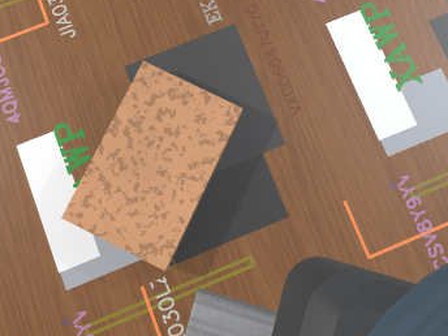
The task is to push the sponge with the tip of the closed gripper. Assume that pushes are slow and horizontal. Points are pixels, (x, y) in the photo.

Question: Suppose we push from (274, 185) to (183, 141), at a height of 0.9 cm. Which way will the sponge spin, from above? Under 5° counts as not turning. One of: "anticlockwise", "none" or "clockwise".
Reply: anticlockwise
